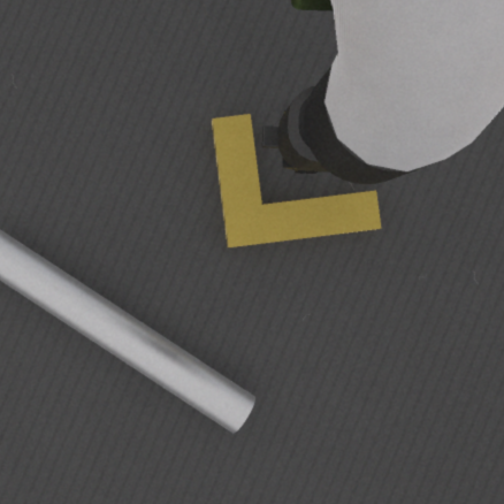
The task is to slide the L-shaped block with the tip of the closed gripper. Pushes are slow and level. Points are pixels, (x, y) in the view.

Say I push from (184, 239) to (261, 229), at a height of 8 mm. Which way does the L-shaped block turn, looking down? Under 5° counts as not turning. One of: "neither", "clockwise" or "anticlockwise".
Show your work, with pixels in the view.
In the view, it goes mostly right.
The center of mass is at (276, 198).
The push's line passes below the center of mass.
Pushing right, below the center of mass, turns it counterclockwise.
Answer: anticlockwise
